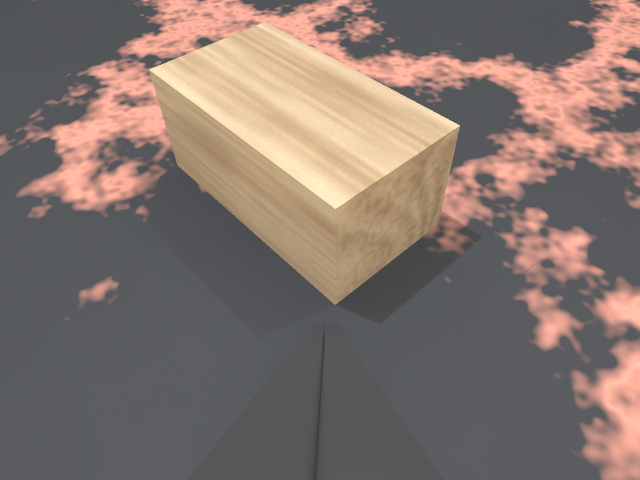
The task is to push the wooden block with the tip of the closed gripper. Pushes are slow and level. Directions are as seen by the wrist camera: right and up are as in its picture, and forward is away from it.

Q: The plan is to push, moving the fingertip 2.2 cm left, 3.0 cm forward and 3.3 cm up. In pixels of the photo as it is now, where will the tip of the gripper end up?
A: [258, 218]

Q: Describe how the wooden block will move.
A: It slides along with almost no turn.

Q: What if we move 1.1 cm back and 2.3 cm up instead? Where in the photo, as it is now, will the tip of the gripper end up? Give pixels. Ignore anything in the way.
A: [325, 250]

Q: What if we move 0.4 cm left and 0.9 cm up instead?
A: [311, 300]

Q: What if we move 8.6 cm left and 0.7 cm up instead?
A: [17, 307]
